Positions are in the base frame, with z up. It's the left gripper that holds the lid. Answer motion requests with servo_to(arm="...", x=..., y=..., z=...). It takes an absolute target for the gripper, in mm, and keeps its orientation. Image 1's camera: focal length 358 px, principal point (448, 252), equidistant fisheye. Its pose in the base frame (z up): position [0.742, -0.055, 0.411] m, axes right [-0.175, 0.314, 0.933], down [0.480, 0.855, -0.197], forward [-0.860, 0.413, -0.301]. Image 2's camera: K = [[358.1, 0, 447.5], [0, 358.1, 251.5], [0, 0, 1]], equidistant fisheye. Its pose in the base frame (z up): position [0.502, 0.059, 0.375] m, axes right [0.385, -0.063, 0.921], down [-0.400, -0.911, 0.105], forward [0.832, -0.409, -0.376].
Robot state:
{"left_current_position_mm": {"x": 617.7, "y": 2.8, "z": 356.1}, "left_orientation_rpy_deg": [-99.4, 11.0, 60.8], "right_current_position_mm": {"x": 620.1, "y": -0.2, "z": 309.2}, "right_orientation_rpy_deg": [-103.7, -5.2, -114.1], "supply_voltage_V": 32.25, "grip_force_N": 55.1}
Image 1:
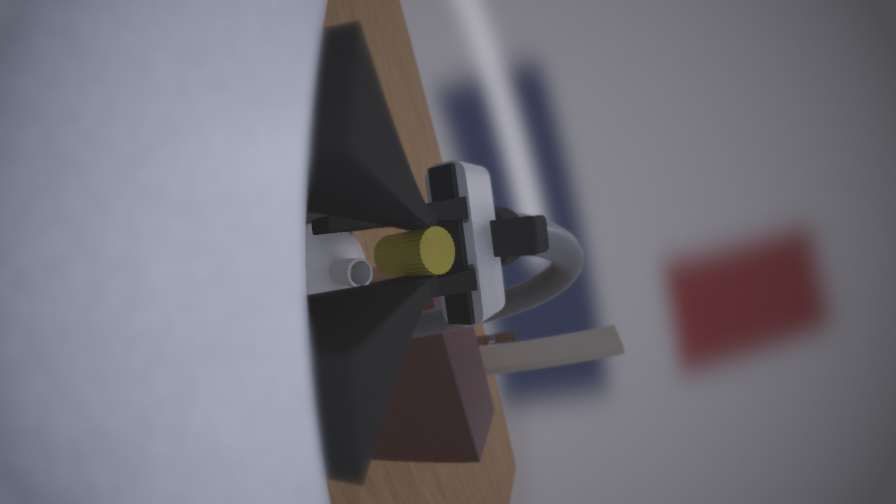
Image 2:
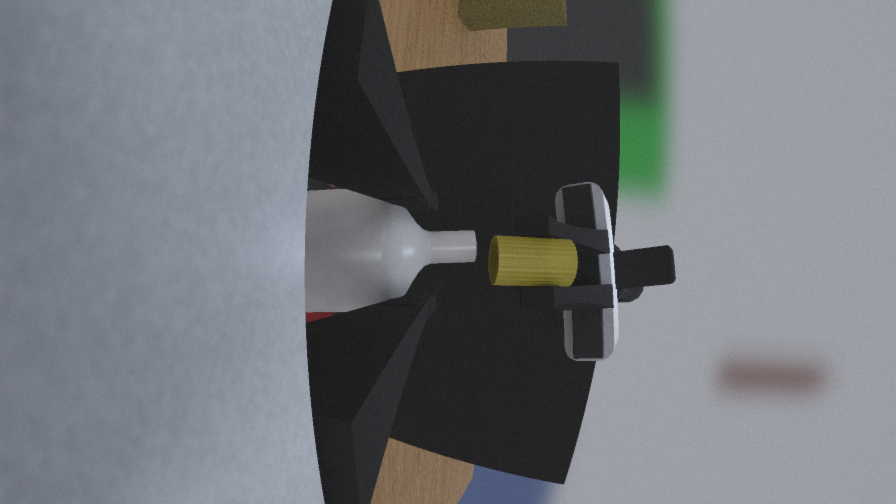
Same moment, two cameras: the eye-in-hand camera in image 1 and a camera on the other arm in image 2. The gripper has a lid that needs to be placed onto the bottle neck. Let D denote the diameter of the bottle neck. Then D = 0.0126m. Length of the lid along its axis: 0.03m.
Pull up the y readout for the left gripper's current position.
2.8 mm
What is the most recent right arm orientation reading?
[-103.7, -5.2, -114.1]
